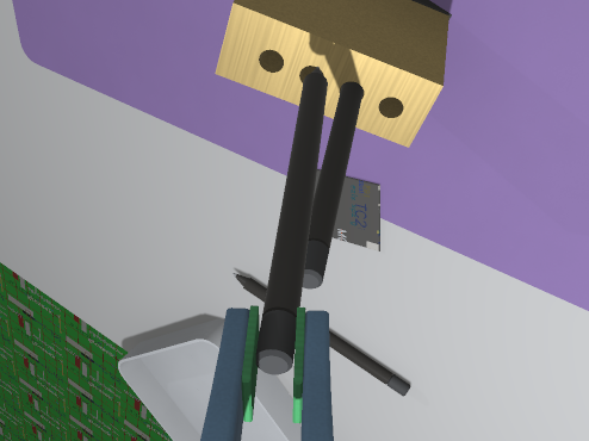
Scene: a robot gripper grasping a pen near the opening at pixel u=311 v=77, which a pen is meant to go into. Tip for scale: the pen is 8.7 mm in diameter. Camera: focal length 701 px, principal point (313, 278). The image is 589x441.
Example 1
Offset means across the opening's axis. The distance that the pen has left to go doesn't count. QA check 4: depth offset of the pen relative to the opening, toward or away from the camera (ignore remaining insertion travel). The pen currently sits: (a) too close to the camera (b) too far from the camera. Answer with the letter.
a
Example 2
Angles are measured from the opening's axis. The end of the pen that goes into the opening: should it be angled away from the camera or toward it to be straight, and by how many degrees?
Toward the camera, 6°
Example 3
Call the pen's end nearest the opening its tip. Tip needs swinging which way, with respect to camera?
Toward the camera.
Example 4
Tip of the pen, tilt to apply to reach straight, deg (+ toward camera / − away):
6°
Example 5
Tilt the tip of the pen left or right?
Right
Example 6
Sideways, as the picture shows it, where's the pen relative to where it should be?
Too far right
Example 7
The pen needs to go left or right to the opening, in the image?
Left
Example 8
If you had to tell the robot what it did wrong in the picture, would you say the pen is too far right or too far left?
I'd say it's too far right.
